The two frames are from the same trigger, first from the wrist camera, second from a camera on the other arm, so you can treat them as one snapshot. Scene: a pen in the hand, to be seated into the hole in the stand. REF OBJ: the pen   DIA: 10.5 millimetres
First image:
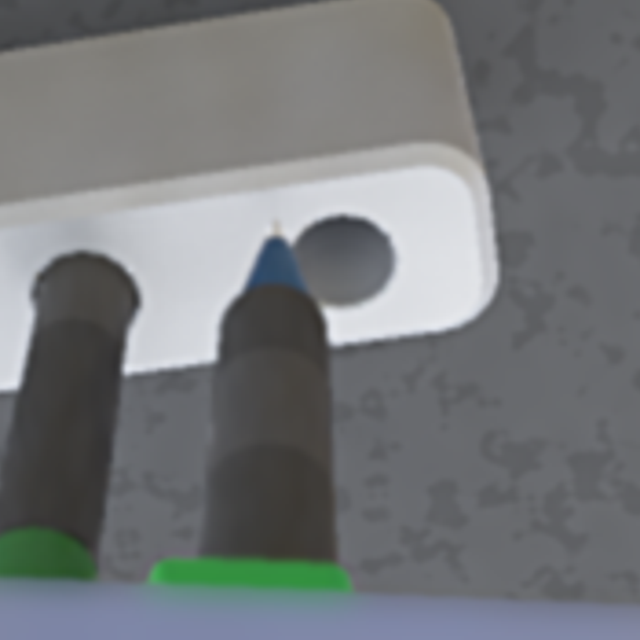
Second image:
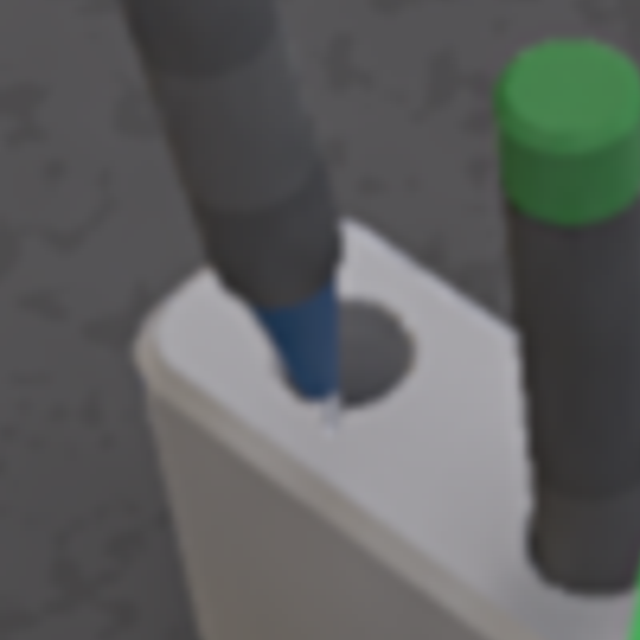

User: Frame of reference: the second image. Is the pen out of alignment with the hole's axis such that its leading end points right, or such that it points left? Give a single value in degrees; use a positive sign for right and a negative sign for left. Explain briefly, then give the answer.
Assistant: Leading end at (333, 428)
50 mm back along its center line: (212, 41)
If it were straight, that would be at (263, 1)
The difference has a component of 57.0 px left
At about 14.43 px/mm, that's 57.0 / 14.43 = 4.0 mm
Its tail end leans asin(4.0 / 50) = 5° that way, so its leading end points right
Answer: 5
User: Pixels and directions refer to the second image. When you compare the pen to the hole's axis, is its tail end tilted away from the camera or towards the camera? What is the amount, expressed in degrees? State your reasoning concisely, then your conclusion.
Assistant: Leading end at (333, 428)
50 mm back along its center line: (212, 41)
If it were straight, that would be at (263, 1)
The difference has a component of 29.7 px towards the camera
At about 10.31 px/mm, that's 29.7 / 10.31 = 2.9 mm
Its tail end leans asin(2.9 / 50) = 3° that way, so its leading end points away from the camera
Answer: towards, 3 deg
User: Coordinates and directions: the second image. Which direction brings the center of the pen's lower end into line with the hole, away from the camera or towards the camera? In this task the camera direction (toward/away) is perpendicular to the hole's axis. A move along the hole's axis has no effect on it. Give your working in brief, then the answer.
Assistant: The second image: leading end at (333, 428), hole at (344, 353)
The first image: leading end at (276, 223), hole at (342, 262)
Let g be the gap along the axis, d the offset away from the second image's camera, and s the offset to the right in the second image
s ≈ -1.8 mm
In the second image it looks -5.9 mm out along the axis: 0.62 g + 0.78 d = -5.9
In the first image it looks -6.7 mm across the axis (right is positive): 0.84 d - 0.55 s = -6.7
Solving: g = 2.0 mm, d = -9.2 mm
Answer: away
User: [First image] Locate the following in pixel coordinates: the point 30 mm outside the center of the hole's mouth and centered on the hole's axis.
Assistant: (353, 428)
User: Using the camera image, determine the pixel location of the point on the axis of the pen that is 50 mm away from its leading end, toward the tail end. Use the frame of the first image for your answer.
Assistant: (269, 483)
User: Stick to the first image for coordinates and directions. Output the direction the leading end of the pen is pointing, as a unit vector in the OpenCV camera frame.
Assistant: [0.03, -0.44, 0.90]
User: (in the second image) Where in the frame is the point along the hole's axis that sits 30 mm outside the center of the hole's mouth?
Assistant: (306, 112)
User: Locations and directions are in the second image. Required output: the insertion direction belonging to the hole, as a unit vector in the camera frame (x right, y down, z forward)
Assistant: [-0.02, 0.61, 0.79]
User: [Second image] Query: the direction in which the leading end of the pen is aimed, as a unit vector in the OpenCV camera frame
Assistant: [0.05, 0.55, 0.83]
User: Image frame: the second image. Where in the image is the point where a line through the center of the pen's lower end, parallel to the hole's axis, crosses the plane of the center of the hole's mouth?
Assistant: (335, 443)
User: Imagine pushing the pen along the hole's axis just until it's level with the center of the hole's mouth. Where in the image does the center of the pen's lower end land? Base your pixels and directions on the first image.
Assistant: (276, 214)
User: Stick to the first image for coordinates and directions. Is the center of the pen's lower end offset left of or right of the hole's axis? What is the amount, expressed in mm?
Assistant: left, 7.0 mm
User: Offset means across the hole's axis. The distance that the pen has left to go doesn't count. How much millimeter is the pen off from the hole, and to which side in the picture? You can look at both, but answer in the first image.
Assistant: 7.0 mm to the left
